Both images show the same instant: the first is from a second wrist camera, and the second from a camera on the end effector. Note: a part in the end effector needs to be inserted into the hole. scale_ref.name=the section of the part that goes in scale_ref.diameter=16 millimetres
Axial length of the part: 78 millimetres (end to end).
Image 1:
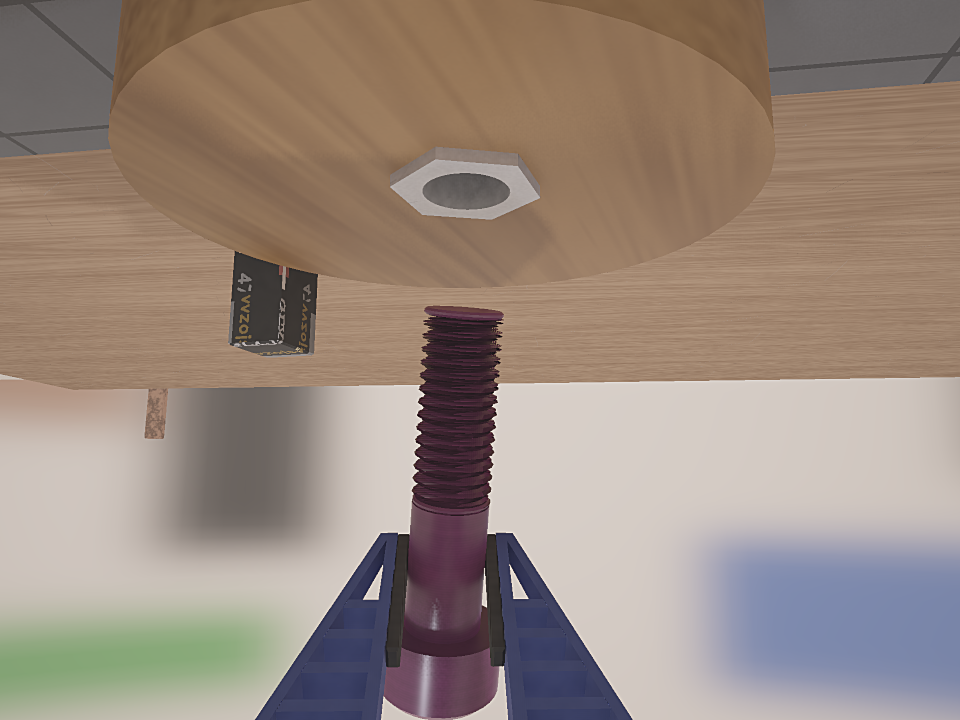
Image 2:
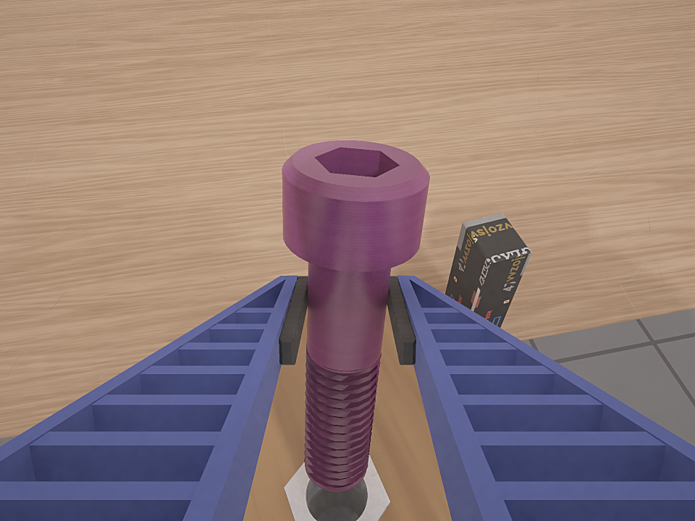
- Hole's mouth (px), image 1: (466, 192)
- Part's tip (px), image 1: (464, 309)
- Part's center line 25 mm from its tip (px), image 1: (455, 436)
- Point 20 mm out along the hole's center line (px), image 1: (465, 290)
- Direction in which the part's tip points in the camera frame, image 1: [0.07, -0.99, -0.13]
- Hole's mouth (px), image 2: (336, 494)
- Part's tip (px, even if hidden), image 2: (336, 464)
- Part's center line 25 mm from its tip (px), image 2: (341, 391)
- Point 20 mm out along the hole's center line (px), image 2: (335, 470)
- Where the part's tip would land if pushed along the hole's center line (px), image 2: (337, 493)
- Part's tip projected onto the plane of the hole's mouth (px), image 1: (465, 193)

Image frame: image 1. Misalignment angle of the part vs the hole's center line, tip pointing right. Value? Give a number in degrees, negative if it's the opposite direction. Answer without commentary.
4

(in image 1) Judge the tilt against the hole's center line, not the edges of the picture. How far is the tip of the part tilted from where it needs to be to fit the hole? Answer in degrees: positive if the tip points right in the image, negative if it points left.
+4°

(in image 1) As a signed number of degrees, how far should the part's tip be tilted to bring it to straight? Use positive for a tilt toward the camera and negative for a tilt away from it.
-18°

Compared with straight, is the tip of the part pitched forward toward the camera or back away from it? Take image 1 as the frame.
The tip is pitched forward toward the camera.
